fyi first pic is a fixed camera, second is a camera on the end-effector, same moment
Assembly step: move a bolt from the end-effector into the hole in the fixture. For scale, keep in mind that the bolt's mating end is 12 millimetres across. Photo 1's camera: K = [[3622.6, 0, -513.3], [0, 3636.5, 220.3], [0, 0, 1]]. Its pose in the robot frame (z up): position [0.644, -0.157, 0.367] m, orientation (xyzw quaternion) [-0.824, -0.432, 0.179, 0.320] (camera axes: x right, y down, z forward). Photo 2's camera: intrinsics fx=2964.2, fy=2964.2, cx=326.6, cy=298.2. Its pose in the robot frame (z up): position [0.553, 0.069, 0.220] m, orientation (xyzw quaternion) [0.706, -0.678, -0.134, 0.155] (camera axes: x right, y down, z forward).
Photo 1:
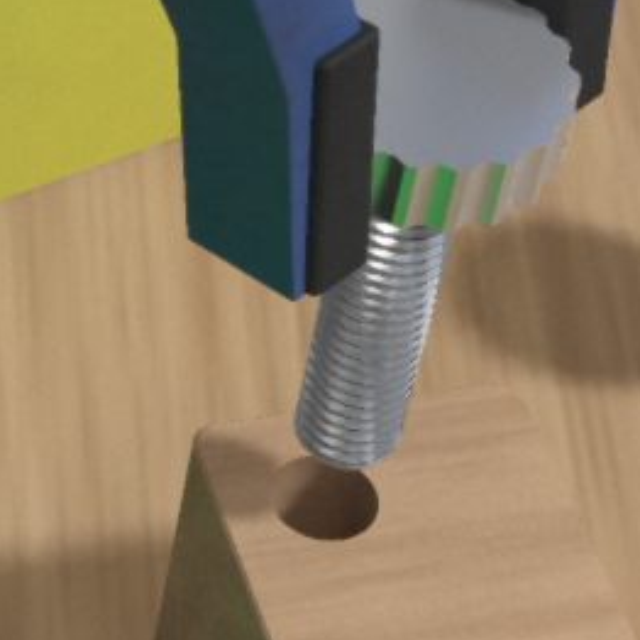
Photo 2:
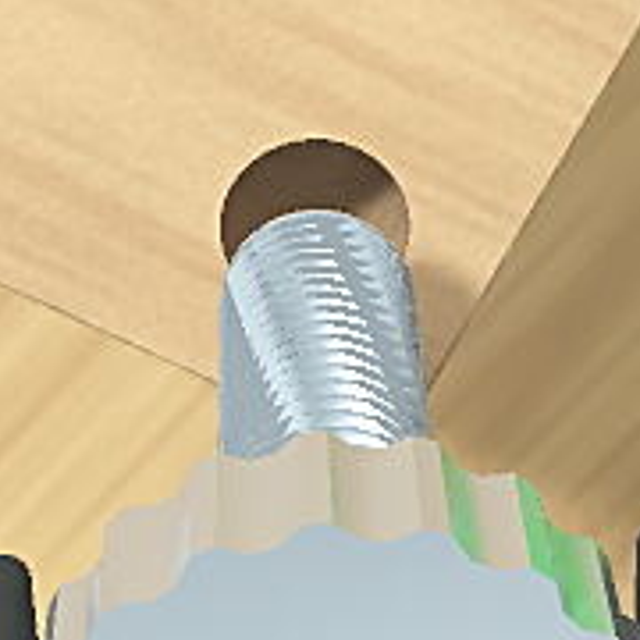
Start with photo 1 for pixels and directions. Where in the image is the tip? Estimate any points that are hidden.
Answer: [345, 431]
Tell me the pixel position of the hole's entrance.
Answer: [323, 498]
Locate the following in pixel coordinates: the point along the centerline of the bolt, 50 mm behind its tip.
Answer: [421, 116]
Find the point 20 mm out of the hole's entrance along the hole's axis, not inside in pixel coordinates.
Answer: [351, 384]
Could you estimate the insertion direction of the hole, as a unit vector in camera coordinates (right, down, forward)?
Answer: [0.02, 0.68, 0.73]
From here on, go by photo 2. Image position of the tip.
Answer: [316, 295]
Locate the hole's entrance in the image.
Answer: [315, 228]
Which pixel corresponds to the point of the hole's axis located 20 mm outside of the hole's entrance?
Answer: [321, 356]
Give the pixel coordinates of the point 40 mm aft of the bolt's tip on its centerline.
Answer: [335, 619]
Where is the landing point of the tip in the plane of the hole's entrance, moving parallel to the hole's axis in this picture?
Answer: [313, 218]
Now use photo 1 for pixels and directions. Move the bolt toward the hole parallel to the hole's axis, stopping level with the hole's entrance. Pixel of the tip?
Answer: [329, 501]
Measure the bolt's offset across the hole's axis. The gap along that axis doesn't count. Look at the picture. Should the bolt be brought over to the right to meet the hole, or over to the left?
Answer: left
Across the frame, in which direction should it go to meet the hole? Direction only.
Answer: left
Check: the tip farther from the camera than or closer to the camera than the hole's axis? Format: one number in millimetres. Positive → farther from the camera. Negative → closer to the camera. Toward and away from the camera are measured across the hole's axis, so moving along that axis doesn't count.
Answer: 0
